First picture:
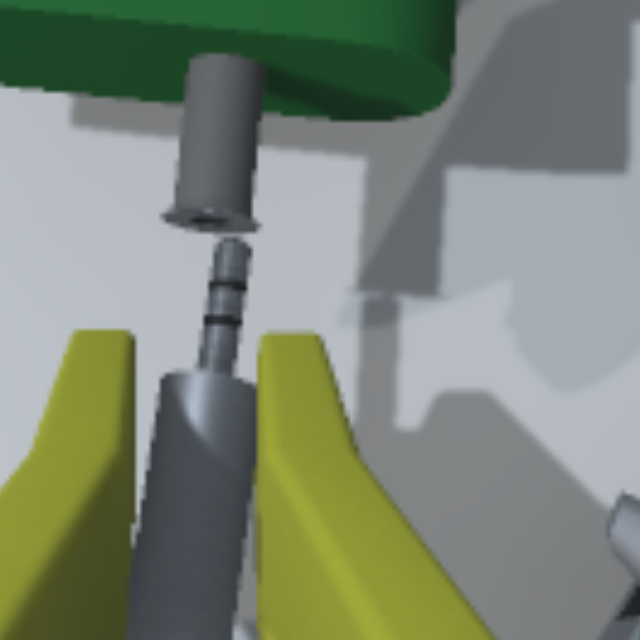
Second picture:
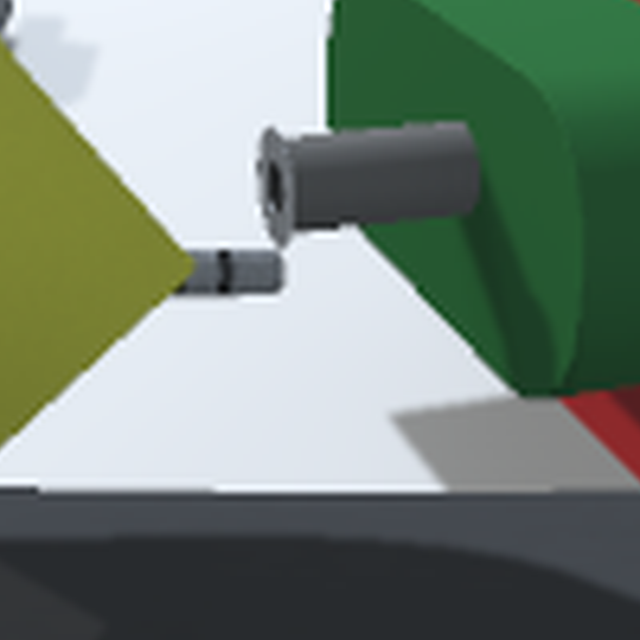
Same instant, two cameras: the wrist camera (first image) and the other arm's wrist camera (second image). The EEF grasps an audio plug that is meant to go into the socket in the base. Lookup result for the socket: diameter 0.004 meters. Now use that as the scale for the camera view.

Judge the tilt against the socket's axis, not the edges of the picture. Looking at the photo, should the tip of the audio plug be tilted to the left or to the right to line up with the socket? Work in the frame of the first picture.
To the left.

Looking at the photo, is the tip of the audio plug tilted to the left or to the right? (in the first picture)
To the right.

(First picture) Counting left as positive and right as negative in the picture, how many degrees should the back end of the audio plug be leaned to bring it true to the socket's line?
-2.6°

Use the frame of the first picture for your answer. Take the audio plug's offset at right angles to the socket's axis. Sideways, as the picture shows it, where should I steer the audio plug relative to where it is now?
Further left

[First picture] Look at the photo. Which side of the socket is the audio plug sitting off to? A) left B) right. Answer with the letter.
B

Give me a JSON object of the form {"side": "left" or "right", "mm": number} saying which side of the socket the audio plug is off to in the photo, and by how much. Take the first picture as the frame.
{"side": "right", "mm": 2.4}

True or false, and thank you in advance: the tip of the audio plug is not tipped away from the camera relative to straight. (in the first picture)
False

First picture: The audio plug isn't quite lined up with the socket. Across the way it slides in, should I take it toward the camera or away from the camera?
toward

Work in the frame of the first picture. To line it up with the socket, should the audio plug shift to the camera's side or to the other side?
the camera's side

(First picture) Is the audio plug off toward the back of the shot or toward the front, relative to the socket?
Toward the back
